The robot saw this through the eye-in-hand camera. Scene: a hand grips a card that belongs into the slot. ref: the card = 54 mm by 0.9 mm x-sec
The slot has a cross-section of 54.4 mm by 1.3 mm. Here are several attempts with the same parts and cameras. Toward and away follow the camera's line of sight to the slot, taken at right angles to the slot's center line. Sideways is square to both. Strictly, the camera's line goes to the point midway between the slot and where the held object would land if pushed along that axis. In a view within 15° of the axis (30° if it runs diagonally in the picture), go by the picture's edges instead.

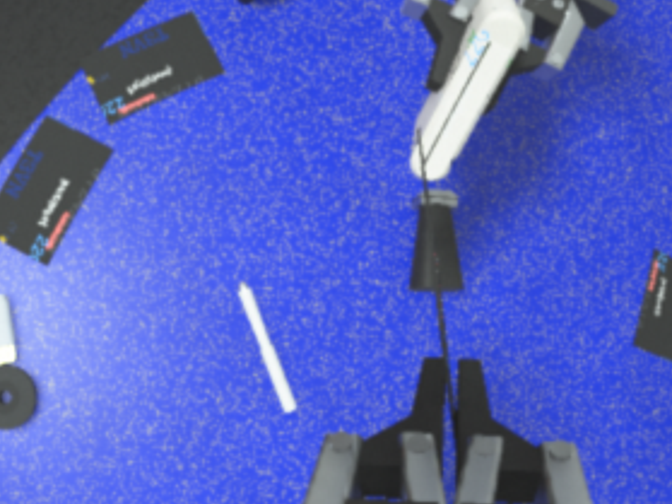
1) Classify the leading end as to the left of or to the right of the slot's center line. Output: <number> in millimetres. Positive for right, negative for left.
-6.8
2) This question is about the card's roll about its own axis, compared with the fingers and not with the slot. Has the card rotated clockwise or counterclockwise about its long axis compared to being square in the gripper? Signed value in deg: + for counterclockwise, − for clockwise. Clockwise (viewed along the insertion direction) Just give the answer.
7
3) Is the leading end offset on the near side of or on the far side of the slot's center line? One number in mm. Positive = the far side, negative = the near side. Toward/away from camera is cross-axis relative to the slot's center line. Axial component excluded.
16.6
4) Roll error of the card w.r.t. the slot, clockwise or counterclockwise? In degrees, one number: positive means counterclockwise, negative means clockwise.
32
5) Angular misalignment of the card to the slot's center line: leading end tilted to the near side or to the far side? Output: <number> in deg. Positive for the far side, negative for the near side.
-2
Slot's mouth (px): (453, 108)
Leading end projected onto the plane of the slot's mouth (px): (432, 150)

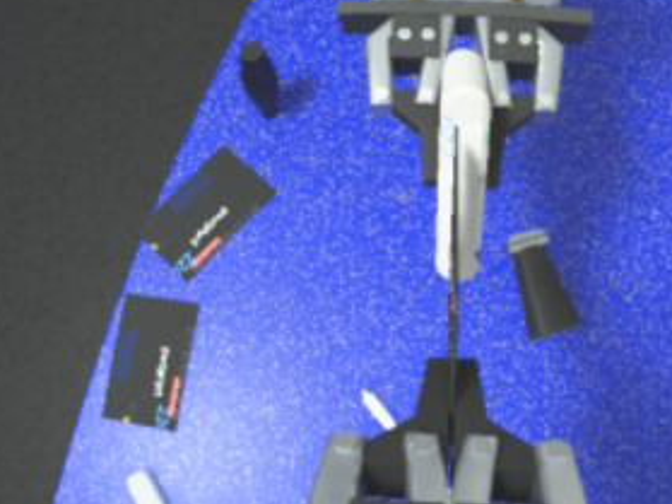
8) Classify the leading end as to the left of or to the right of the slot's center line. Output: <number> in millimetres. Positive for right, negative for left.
0.0
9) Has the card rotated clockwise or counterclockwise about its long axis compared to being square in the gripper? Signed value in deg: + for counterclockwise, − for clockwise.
0
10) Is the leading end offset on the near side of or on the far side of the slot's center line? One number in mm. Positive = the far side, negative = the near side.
0.0
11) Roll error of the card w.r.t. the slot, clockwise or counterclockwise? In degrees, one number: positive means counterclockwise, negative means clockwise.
0
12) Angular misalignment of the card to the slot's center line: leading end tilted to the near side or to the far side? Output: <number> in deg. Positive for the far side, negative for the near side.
0
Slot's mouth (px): (453, 204)
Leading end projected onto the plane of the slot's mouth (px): (453, 204)

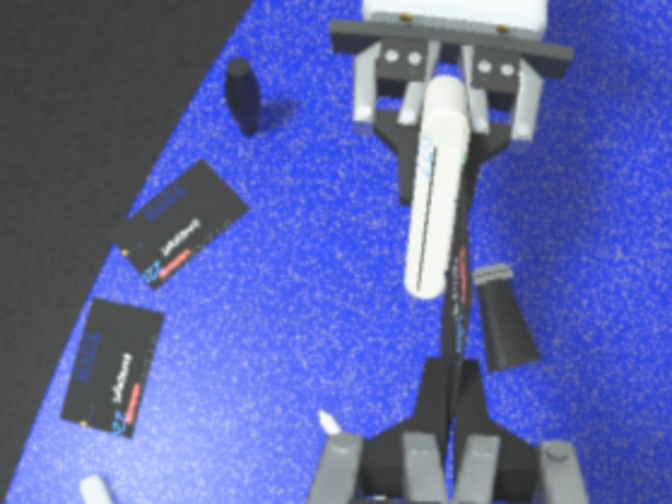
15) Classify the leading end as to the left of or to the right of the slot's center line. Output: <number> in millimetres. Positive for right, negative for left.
8.4
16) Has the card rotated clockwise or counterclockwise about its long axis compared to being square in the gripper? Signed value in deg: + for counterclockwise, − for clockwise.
-5
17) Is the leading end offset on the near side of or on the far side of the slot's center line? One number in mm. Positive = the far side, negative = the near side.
2.5
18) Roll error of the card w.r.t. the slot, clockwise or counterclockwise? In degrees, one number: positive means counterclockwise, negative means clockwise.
0
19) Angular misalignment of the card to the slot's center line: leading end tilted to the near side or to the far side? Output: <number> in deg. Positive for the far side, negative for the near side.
5
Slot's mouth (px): (426, 222)
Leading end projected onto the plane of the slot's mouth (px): (451, 230)

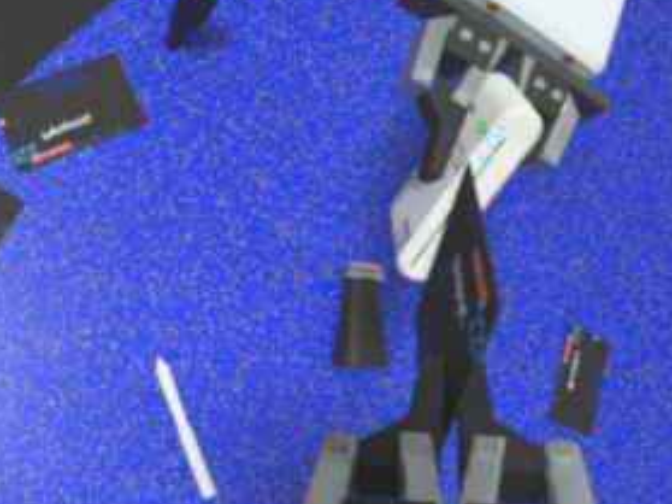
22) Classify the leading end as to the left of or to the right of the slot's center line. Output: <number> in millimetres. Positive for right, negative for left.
-7.1
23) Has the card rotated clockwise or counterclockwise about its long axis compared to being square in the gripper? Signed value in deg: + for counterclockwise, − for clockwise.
-16
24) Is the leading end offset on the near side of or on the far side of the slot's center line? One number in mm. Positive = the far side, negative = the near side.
6.2
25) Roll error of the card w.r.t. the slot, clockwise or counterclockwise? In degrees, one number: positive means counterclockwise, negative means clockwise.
16
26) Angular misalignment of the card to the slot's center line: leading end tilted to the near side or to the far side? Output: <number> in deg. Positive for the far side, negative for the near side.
5
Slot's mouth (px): (455, 205)
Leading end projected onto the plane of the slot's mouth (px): (438, 228)

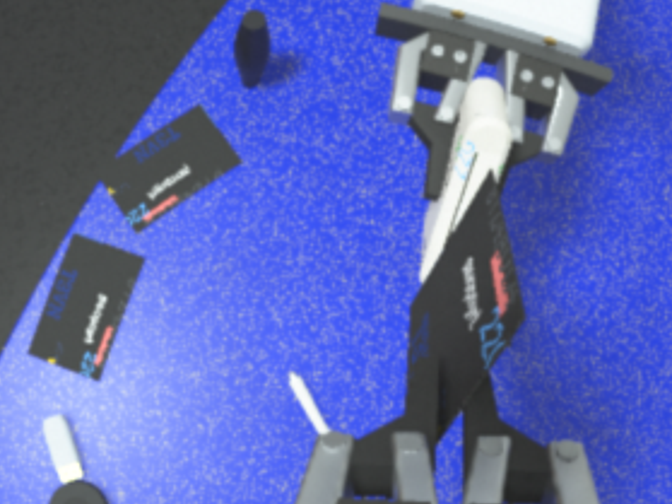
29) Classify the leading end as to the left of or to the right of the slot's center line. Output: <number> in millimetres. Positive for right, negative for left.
-1.0
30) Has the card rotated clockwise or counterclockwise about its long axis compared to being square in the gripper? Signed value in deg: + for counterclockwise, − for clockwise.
-26
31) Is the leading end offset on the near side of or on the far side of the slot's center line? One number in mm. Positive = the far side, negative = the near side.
-2.3
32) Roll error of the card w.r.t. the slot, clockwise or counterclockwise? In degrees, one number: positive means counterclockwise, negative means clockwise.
-12
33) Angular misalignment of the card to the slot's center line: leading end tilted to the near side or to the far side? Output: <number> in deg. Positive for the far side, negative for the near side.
7
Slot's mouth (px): (452, 222)
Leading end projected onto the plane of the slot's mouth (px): (449, 216)

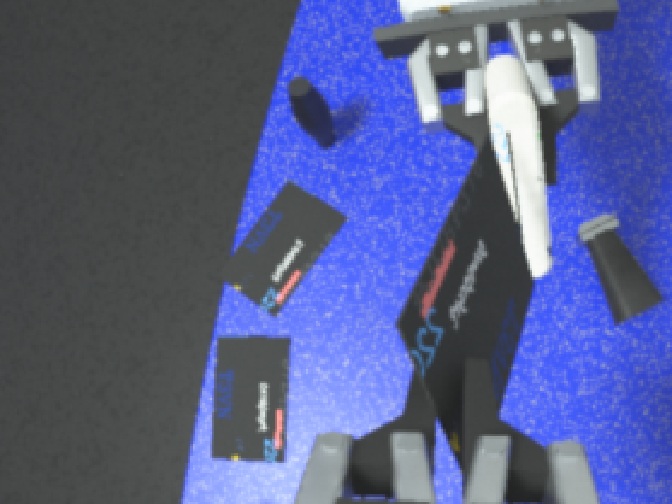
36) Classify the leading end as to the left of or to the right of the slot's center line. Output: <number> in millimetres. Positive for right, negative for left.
-1.7
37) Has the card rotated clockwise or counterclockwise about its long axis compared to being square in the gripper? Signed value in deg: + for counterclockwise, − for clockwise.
20
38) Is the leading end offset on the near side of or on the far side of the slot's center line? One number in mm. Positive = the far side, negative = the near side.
-7.2
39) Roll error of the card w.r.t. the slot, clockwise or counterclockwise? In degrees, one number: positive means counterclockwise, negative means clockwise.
8
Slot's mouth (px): (517, 206)
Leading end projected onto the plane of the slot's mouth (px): (510, 187)

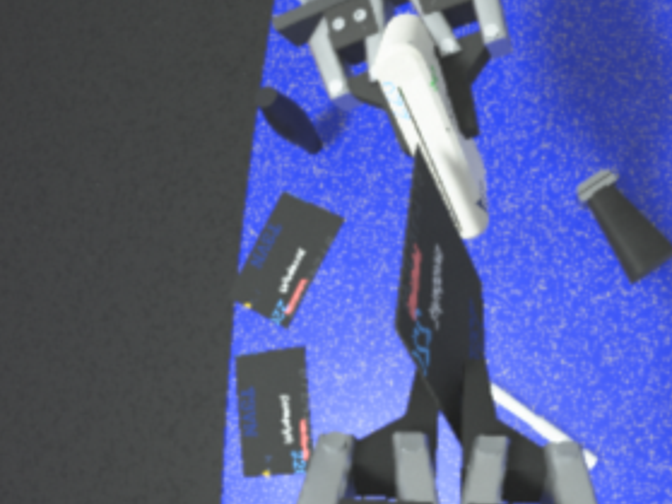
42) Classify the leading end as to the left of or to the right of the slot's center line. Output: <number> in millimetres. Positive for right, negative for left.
6.4
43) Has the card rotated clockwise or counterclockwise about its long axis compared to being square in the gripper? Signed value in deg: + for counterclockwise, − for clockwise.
24
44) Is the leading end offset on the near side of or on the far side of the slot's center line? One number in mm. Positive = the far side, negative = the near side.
14.0
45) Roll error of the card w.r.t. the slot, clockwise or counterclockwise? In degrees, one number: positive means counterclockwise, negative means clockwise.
1
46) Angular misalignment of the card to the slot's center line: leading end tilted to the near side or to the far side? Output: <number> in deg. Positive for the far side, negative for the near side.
1
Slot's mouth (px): (432, 163)
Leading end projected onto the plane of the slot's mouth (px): (451, 203)

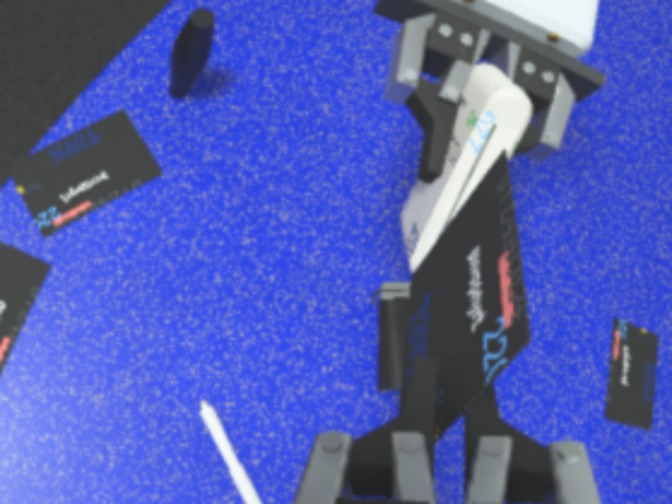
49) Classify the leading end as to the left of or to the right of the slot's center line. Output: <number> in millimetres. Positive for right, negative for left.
-2.2
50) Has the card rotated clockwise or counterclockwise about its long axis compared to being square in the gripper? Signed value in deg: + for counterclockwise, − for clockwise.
-30
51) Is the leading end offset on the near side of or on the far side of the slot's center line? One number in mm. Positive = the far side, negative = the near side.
2.2
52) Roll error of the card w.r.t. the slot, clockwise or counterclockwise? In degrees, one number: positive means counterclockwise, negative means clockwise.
-6
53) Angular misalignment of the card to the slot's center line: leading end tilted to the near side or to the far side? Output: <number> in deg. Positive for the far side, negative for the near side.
-3
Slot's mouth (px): (457, 200)
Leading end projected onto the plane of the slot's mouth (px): (453, 208)
